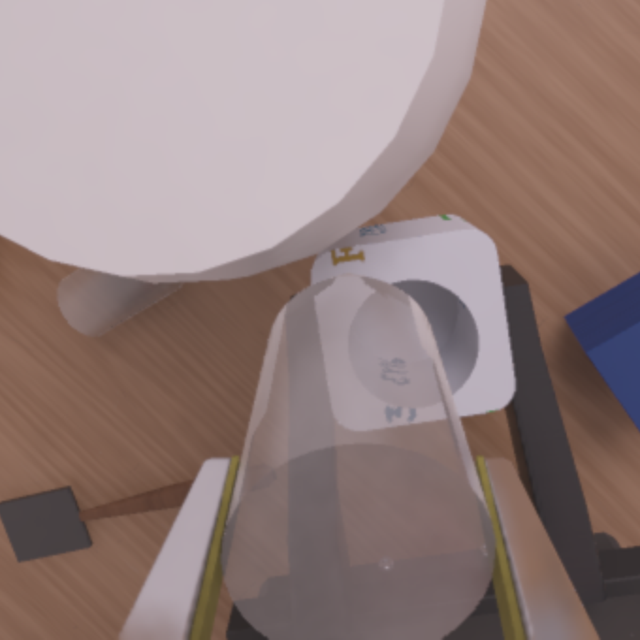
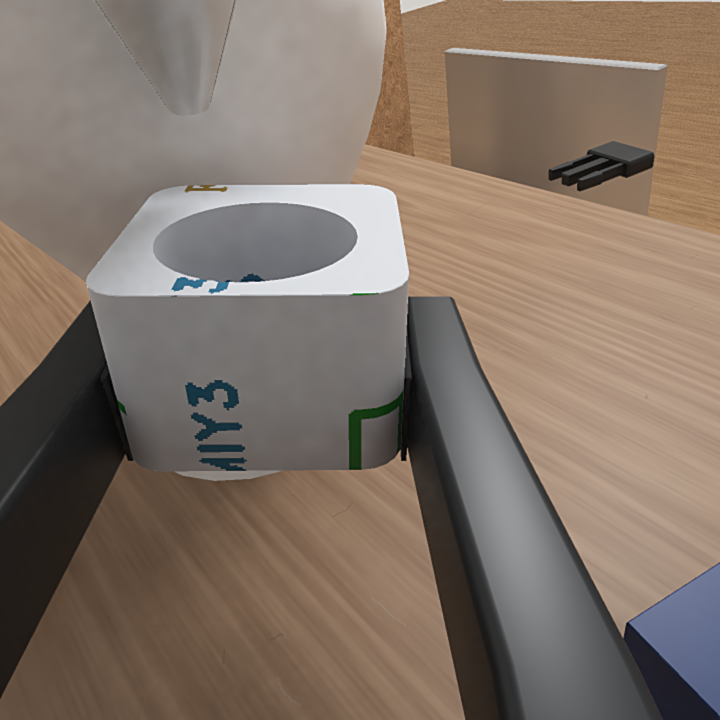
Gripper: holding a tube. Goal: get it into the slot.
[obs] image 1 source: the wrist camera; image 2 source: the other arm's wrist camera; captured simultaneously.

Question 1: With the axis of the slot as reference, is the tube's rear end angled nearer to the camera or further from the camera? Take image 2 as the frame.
Nearer

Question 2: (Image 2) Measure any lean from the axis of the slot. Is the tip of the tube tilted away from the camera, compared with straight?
Yes

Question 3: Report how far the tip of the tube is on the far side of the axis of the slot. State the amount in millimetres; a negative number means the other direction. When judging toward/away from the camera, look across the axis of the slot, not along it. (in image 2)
21.2

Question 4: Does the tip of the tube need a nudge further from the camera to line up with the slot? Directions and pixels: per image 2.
No

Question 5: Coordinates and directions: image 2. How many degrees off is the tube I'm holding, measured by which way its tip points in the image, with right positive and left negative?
2°

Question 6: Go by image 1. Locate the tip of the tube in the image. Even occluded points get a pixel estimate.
(348, 288)

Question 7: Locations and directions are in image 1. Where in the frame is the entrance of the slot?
(413, 344)

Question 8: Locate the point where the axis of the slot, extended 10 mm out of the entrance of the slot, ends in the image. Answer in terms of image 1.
(418, 359)

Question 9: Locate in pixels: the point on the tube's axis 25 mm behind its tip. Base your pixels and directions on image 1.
(351, 353)

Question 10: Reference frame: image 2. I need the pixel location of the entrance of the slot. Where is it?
(257, 237)

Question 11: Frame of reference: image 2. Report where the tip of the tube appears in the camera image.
(188, 106)

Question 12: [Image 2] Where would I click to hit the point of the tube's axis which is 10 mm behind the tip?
(176, 42)

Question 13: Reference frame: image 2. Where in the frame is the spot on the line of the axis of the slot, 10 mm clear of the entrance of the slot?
(250, 172)

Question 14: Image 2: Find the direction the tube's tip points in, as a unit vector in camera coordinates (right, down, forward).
[0.00, 0.71, 0.70]

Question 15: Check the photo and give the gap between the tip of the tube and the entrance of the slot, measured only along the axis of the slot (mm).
15.2

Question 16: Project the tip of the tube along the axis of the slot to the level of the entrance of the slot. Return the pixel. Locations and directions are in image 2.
(201, 195)

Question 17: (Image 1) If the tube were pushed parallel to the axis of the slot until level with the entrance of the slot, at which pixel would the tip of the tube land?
(349, 273)

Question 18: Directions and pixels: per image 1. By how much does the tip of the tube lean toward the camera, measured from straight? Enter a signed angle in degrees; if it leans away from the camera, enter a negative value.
11°

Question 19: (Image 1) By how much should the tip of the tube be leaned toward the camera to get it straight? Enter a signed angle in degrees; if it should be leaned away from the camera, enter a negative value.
-11°
